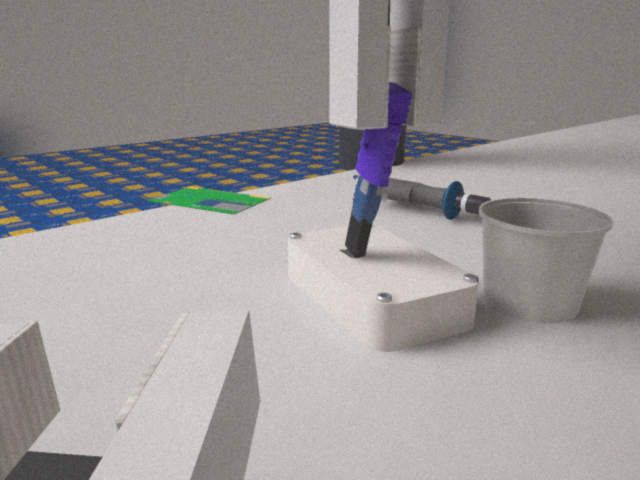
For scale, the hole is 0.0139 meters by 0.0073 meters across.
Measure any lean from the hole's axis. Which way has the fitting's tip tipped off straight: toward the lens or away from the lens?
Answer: Away from the lens, by 10°.

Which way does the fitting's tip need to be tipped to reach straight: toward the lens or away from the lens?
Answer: Toward the lens, by 10°.

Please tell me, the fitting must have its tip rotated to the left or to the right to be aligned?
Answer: To the right.

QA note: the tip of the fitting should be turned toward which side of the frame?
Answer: Right

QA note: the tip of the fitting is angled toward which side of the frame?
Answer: Left

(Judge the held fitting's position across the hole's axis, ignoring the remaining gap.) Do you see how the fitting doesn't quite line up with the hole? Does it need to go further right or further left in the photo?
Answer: It needs to go further left.

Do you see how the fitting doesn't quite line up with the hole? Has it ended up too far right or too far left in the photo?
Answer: It's ended up too far right.

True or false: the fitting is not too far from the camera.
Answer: True
